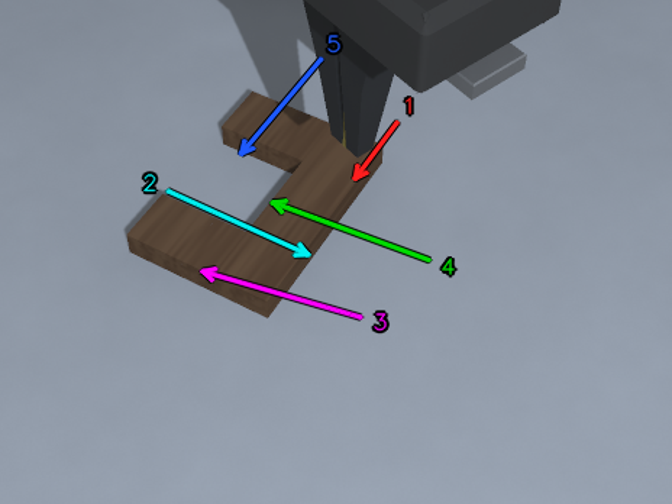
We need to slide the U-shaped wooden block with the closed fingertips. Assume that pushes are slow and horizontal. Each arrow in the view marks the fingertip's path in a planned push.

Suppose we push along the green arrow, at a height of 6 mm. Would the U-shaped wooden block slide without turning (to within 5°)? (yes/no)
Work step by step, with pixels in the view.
The push goes from (429, 260) to (273, 202).
In the view, it goes mostly left.
The center of mass is at (270, 202).
The push's line passes through the center of mass.
Pushing left, through the center of mass, slides it with almost no turn.
Answer: yes
